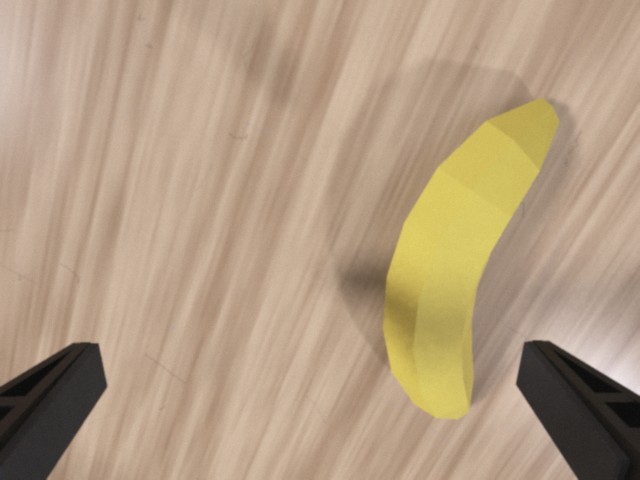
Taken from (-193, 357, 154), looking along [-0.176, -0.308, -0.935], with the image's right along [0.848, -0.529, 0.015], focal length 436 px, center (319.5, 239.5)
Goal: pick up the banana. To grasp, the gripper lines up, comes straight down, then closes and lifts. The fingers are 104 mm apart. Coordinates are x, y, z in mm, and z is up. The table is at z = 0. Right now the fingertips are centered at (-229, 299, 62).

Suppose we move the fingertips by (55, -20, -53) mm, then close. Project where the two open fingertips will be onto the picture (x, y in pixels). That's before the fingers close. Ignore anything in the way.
(327, 242) and (618, 241)

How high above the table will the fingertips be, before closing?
10 mm

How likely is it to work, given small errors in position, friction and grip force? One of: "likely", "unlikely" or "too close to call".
likely
